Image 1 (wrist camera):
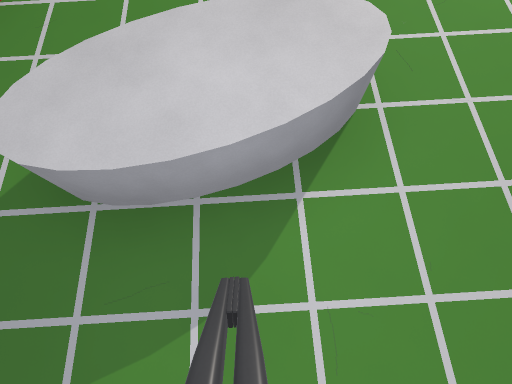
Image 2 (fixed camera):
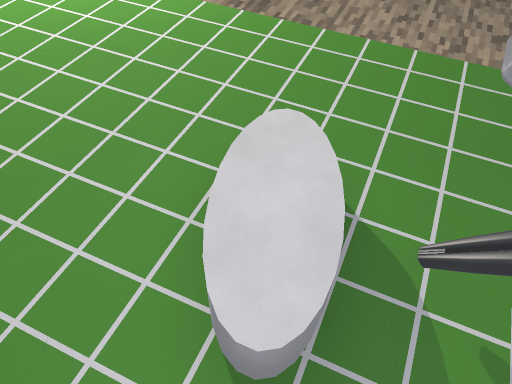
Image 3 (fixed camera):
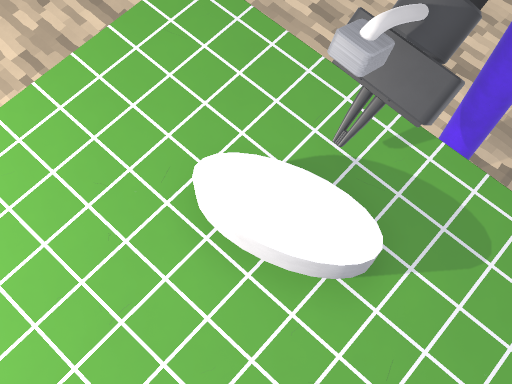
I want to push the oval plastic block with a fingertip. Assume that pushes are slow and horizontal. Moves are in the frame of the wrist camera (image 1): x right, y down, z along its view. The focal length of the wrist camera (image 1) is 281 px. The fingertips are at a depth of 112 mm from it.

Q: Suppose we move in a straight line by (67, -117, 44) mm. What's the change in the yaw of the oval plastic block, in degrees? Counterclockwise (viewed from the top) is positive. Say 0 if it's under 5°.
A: 12
